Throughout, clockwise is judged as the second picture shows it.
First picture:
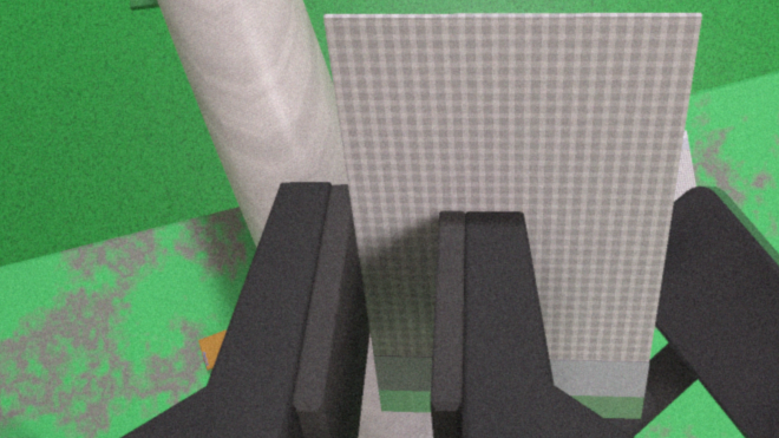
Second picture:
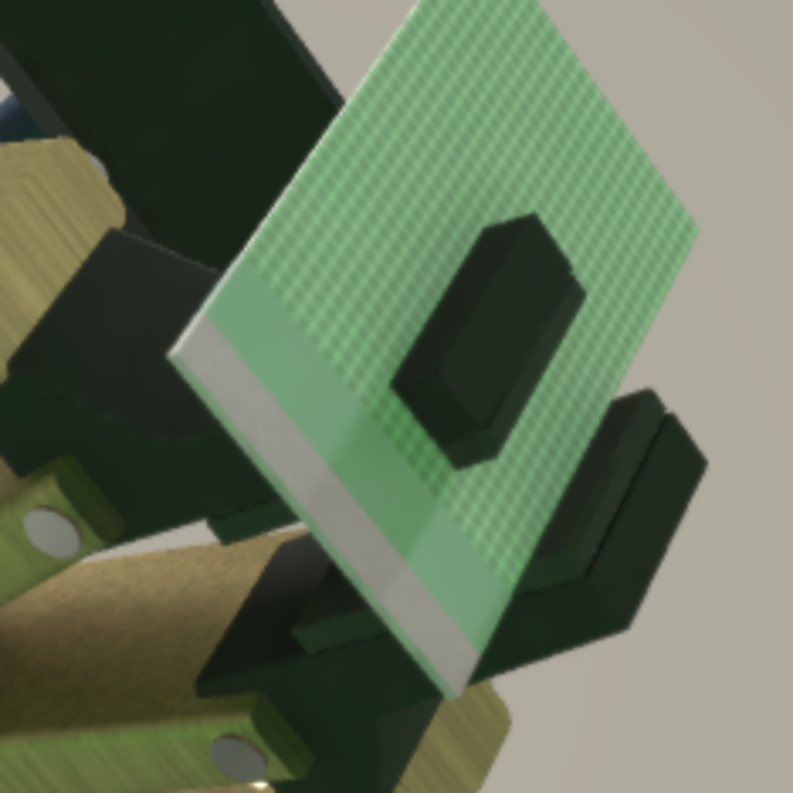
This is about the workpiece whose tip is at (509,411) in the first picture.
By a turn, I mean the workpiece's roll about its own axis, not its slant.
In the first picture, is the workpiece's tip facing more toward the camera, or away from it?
away
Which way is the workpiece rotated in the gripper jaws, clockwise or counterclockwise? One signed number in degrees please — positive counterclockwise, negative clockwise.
2
